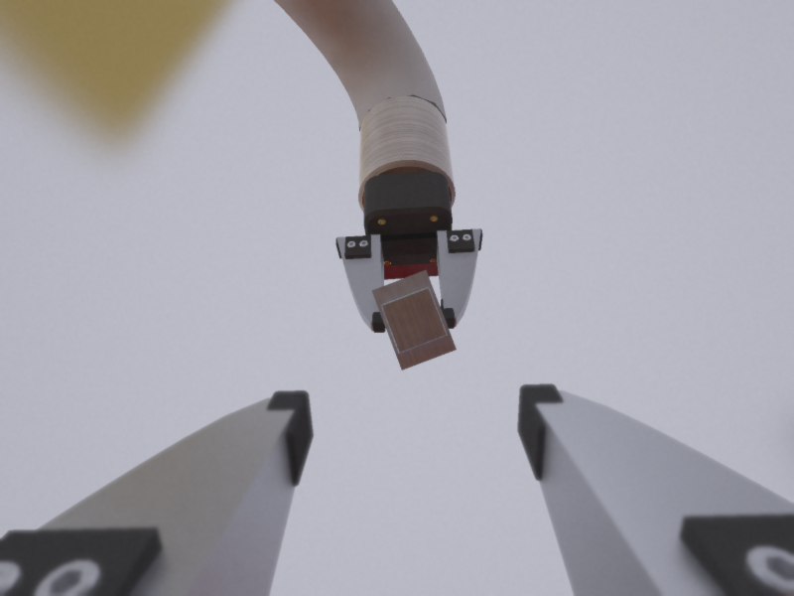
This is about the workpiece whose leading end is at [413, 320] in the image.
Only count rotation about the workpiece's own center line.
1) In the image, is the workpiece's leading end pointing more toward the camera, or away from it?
Toward

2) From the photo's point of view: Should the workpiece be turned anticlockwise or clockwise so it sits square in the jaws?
Clockwise

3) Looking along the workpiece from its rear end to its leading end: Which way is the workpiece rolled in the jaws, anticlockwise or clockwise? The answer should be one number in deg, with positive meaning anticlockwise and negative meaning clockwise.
-18
